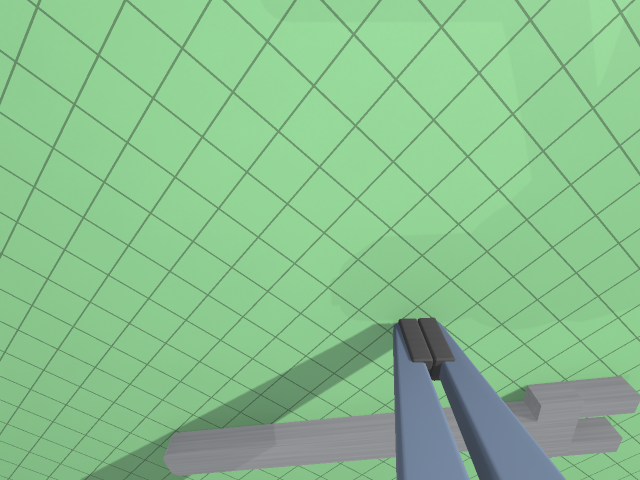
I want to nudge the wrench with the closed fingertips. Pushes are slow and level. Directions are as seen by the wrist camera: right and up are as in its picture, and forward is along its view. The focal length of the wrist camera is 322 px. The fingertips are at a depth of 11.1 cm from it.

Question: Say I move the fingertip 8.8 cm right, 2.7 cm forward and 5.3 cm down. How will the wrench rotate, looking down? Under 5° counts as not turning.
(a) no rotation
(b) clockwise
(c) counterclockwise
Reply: b

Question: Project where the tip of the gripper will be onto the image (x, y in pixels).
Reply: [601, 433]

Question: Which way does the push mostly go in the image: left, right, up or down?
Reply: right

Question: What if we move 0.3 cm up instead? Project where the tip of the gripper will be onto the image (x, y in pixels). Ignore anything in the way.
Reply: [415, 319]

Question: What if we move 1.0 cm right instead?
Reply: [444, 327]
